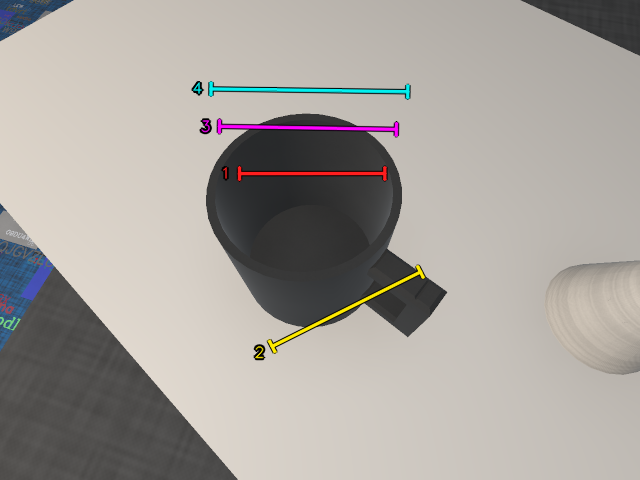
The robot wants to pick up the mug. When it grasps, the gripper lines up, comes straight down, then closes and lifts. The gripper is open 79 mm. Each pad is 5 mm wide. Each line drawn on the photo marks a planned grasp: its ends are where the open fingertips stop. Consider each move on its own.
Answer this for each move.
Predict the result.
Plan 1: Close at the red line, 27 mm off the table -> A finger catches its edge, and pushes it aside.
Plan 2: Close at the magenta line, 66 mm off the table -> A finger catches its edge, and pushes it aside.
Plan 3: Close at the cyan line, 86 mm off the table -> The fingers miss it, and close on air.
